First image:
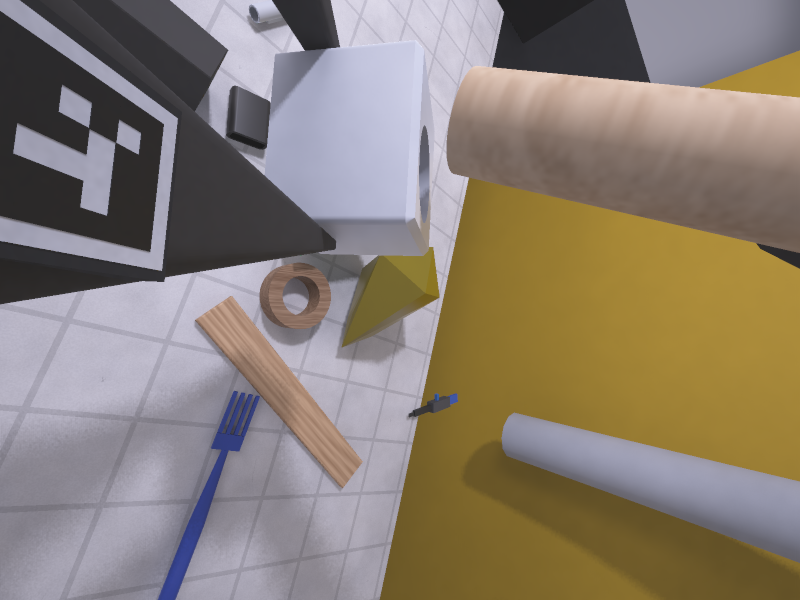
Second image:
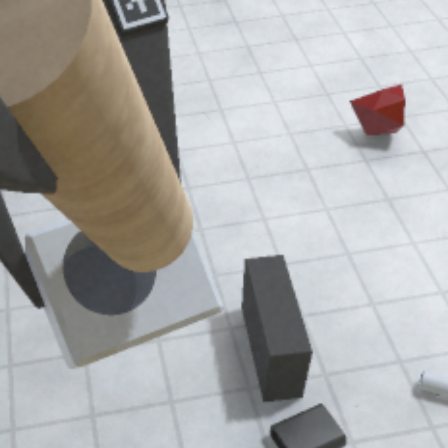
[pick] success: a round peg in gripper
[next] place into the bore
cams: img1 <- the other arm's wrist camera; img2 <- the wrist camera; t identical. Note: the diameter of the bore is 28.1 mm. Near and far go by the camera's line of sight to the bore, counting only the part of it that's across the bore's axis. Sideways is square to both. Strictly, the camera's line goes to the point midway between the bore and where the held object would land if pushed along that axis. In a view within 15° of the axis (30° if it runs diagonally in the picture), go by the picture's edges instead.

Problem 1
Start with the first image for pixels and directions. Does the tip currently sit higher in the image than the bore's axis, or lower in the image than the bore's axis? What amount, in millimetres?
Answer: 13.8 mm higher

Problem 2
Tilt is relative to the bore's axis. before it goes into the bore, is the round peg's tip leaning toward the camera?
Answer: no

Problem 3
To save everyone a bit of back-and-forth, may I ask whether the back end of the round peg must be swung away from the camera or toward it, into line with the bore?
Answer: Away

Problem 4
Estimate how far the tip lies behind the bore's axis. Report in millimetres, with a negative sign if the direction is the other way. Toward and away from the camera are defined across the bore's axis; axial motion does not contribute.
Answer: -0.4

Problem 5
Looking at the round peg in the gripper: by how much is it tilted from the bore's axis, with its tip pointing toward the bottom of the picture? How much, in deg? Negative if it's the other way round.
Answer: -12

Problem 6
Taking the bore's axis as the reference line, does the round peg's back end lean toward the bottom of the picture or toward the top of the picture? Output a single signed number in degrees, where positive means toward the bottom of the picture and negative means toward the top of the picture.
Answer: 12

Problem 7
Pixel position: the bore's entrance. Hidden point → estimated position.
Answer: (425, 176)

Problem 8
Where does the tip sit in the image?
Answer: (466, 124)

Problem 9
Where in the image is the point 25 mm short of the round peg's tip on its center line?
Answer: (558, 139)

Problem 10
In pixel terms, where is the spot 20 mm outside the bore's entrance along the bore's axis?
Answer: (492, 175)

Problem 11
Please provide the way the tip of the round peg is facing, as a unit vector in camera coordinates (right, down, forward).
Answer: [-0.86, -0.35, 0.36]

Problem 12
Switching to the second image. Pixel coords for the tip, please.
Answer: (145, 224)

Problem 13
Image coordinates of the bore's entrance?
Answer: (110, 268)

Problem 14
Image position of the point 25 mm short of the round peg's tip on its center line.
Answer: (125, 195)

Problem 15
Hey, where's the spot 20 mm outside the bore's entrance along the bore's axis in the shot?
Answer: (118, 256)

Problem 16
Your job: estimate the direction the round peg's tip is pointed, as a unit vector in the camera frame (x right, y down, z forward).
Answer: [0.17, 0.07, 0.98]

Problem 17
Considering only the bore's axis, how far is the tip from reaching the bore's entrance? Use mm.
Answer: 12.0 mm

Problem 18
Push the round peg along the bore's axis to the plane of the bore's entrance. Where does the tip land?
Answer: (138, 233)

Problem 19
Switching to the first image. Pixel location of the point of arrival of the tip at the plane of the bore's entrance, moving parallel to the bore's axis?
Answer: (424, 126)

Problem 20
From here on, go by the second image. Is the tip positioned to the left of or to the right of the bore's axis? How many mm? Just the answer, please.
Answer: 8.6 mm right
